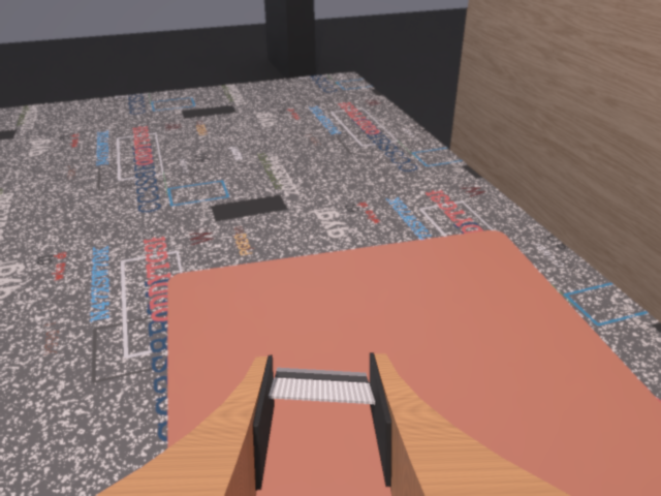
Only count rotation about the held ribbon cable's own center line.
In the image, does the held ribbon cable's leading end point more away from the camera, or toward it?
Away

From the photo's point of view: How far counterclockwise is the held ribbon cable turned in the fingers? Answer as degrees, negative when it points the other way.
-5

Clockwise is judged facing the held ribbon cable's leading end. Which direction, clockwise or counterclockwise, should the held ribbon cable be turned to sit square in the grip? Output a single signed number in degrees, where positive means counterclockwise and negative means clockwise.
-5
